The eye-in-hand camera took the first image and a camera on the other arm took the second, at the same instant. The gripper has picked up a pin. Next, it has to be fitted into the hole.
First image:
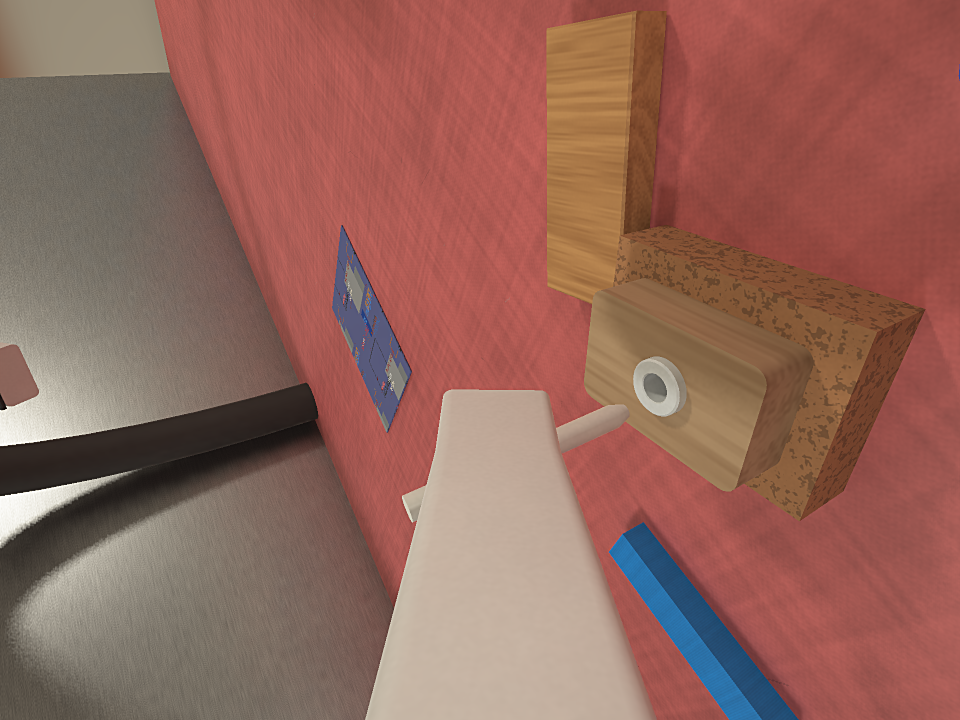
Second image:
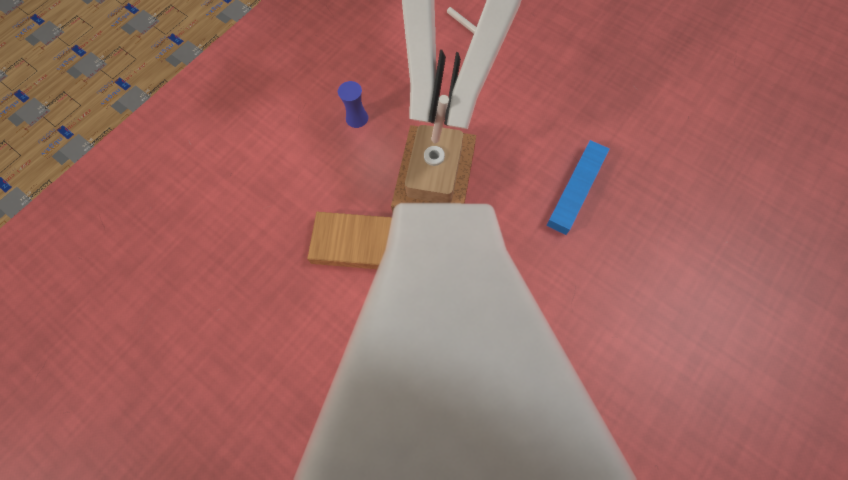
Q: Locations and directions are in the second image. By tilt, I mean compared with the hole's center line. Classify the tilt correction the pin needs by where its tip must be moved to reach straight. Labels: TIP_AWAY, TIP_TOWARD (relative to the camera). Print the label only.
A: TIP_TOWARD
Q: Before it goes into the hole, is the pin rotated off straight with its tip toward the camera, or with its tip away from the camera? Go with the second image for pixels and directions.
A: It's rotated with its tip away from the camera.
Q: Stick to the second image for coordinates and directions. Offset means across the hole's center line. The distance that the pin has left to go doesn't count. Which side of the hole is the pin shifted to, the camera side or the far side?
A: The far side, 2.4 mm.
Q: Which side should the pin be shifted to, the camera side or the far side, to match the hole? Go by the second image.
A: The camera side, 2.4 mm.
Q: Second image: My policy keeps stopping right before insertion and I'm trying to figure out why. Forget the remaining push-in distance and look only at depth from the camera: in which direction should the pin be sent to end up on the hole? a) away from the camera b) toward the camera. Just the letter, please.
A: b
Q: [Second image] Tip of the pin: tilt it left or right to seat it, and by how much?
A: Right by 6°
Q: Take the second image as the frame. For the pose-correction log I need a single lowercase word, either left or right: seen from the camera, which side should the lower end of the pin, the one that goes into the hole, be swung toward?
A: right
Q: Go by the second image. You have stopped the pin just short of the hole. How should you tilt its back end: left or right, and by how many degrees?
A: Left, 6°
